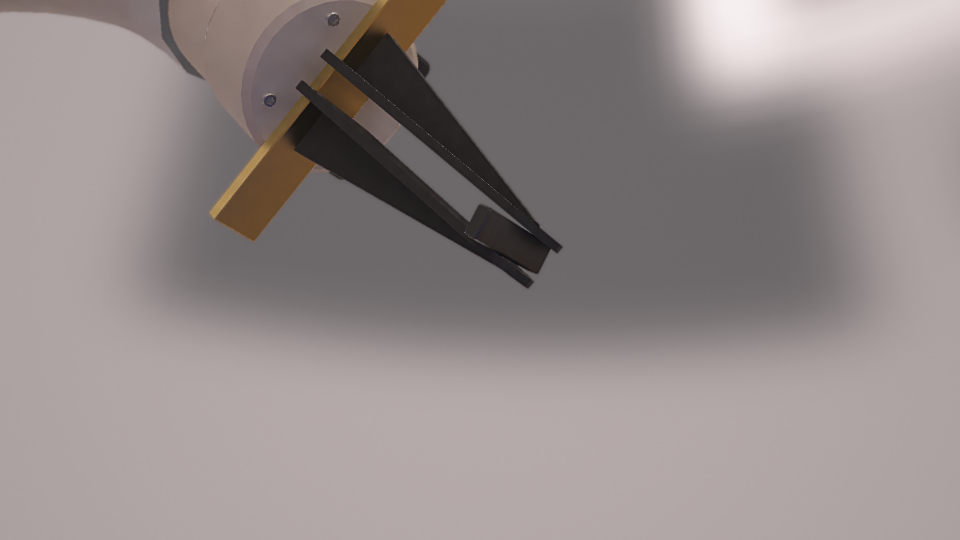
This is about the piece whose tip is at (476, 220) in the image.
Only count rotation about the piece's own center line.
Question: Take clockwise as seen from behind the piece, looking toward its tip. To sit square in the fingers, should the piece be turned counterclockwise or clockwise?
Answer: counterclockwise

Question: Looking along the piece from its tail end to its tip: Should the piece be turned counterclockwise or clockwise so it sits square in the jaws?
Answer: counterclockwise
